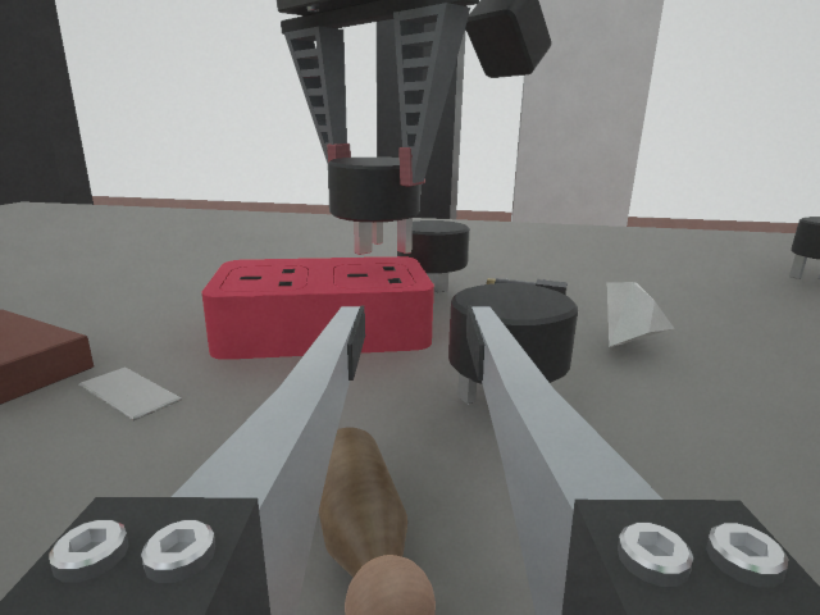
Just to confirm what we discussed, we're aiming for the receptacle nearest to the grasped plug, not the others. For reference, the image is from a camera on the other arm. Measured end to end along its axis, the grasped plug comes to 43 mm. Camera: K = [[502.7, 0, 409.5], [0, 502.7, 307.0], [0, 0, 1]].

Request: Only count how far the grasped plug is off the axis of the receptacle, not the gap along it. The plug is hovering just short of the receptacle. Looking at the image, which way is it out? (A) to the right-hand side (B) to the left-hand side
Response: A
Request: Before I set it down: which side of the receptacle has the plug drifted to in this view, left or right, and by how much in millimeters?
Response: Right, 1.3 millimeters
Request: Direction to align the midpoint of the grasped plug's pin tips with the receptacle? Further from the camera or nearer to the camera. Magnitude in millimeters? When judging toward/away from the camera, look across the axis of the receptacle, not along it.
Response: Hard to tell from this view: somewhere between 7.0 mm nearer and 3.0 mm further. I'd look again from closer, or from another side.
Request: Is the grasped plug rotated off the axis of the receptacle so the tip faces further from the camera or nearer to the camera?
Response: Further
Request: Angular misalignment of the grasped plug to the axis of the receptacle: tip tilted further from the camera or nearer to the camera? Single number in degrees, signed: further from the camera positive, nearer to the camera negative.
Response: 2
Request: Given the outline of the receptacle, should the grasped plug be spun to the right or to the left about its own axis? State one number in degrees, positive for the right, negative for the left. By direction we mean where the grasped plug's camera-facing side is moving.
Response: -34
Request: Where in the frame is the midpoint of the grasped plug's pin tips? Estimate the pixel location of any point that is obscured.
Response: (375, 250)
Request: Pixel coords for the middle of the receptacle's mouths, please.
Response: (372, 274)
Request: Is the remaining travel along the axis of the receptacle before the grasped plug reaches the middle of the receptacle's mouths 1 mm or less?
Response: No
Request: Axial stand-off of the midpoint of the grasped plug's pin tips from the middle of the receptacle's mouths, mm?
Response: 11.4 mm
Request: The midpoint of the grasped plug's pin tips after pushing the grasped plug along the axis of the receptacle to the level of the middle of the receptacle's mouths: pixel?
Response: (375, 272)
